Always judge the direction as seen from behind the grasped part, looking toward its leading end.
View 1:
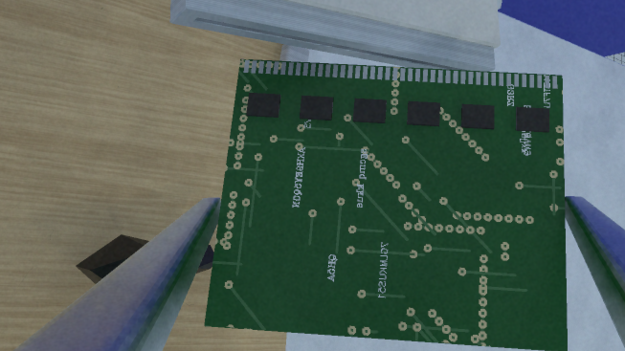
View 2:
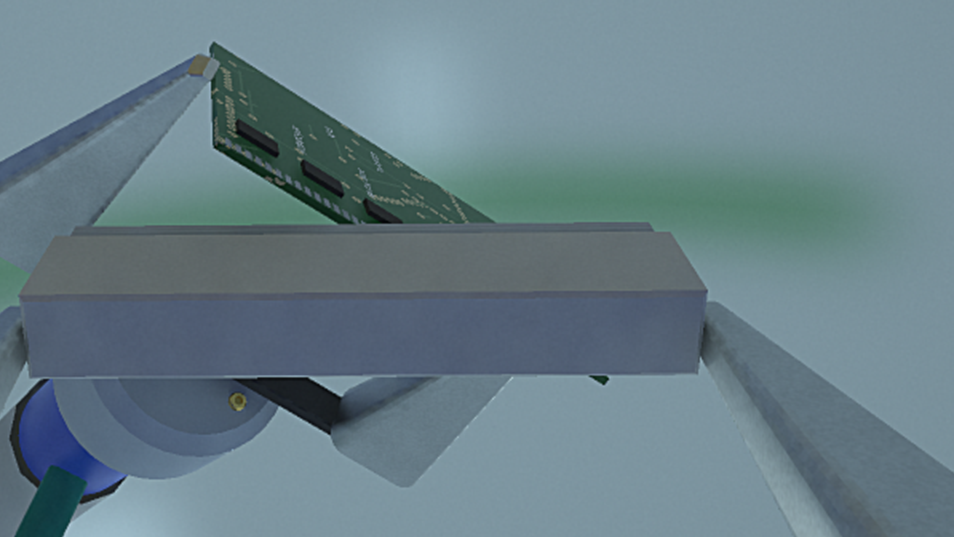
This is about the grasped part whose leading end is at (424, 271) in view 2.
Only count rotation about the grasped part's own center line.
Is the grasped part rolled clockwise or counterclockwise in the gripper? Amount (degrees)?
0.1° clockwise

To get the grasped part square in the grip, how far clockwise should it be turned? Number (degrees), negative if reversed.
-0.1
